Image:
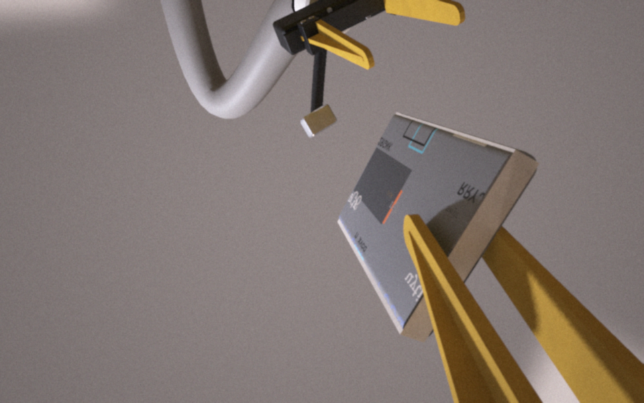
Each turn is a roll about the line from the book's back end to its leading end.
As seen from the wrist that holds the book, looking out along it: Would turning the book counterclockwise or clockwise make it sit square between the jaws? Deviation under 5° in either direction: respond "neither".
Counterclockwise
